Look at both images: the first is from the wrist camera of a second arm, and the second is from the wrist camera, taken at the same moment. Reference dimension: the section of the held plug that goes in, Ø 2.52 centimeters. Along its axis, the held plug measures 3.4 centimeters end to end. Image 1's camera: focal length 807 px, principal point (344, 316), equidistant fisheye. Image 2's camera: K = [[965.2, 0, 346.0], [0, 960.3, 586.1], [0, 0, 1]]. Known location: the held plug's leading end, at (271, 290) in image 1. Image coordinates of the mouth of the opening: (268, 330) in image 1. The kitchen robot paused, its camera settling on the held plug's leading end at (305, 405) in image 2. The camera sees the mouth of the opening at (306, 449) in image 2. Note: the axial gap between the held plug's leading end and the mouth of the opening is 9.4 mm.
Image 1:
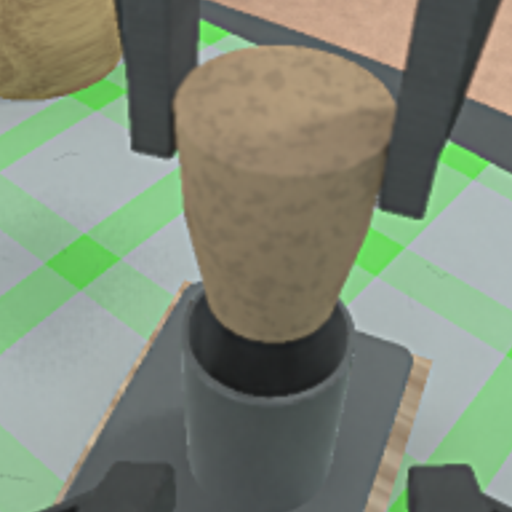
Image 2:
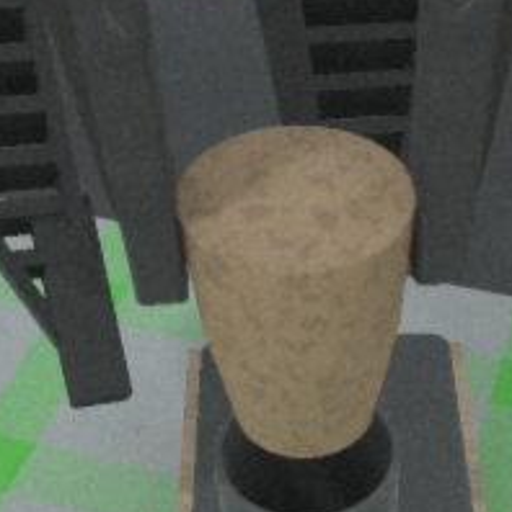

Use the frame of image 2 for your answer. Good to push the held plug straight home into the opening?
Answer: Yes. It's lined up and straight, so guide it straight in.
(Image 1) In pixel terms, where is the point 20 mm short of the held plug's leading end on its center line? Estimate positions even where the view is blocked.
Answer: (279, 188)
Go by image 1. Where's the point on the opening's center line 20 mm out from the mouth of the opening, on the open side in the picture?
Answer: (275, 239)
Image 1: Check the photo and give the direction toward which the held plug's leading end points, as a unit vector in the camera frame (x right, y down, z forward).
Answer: [-0.12, 0.64, 0.76]
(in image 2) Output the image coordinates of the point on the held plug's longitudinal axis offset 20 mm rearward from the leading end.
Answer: (300, 292)
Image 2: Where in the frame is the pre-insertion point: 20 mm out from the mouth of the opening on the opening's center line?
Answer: (302, 349)
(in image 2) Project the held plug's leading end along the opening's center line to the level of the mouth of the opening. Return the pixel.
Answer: (307, 449)
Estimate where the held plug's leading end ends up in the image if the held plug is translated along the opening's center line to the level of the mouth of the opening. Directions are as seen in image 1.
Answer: (268, 330)
